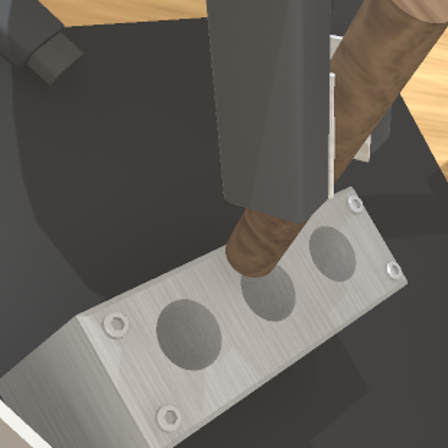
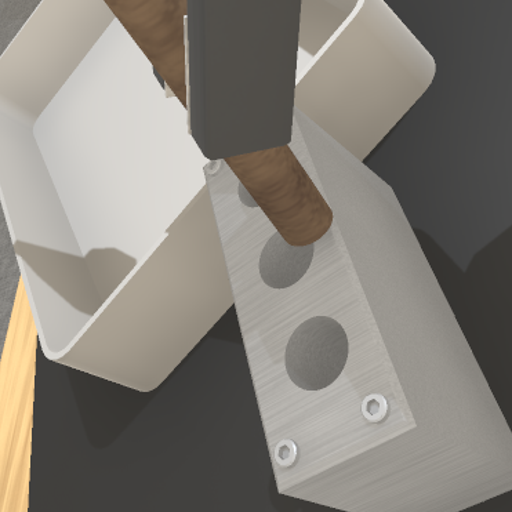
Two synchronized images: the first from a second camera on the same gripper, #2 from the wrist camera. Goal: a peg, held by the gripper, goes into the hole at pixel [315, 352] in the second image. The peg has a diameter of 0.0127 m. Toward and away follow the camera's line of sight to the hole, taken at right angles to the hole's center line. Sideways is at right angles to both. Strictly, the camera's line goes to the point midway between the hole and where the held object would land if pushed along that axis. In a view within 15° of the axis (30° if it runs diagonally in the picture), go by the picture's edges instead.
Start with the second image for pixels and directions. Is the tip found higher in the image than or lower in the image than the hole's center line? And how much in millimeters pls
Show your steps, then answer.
Tip at (307, 224), hole at (315, 352)
Gap along the axis ≈ 3.0 mm
Pushed straight in, it lands at (315, 229)
Its miss has a component of 105.1 px up in the image
Scale that way ≈ 4.52 px/mm
Offset = 105.1 / 4.52 = 23.3 mm
So: Higher, 23.3 mm

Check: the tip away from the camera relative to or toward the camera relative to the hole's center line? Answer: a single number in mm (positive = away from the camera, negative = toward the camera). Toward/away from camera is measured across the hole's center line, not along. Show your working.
The second image: tip at (307, 224), hole at (315, 352)
The first image: tip at (251, 253), hole at (333, 253)
Let g be the gap along the axis, d the offset away from the second image's camera, and s the offset downward in the second image
s ≈ -23.2 mm
In the second image it looks 13.5 mm out along the axis: 0.62 g + 0.78 d + 0.1 s = 13.5
In the first image it looks -16.6 mm out along the axis: 0.73 g - 0.57 d + 0.37 s = -16.6
Solving: g = 3.0 mm, d = 17.9 mm
So: +17.9

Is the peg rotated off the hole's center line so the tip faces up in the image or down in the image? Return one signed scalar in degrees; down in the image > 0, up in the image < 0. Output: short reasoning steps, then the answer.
Tip at (307, 224)
50 mm back along its center line: (190, 59)
If it were straight, that would be at (151, 117)
The difference has a component of 71.6 px up in the image
At about 5.3 px/mm, that's 71.6 / 5.3 = 13.5 mm
Its rear end leans asin(13.5 / 50) = 16° that way, so its tip points down in the image
So: +16

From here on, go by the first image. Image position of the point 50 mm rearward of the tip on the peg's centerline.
(335, 121)

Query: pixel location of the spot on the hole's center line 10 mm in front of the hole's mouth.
(357, 238)

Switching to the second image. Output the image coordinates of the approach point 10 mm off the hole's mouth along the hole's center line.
(287, 338)

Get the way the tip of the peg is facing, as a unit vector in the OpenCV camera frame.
[0.53, 0.65, 0.54]

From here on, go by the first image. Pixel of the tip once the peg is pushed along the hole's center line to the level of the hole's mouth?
(244, 258)
